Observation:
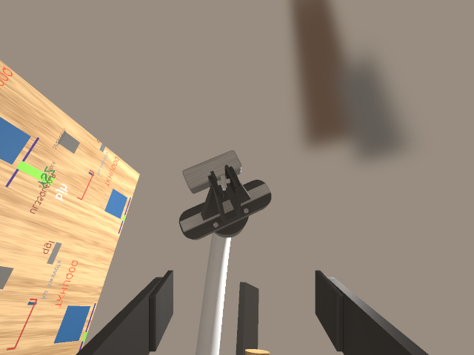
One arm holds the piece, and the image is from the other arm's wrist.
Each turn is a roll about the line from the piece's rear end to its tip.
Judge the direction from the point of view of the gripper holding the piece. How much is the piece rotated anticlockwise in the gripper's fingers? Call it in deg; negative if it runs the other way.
13
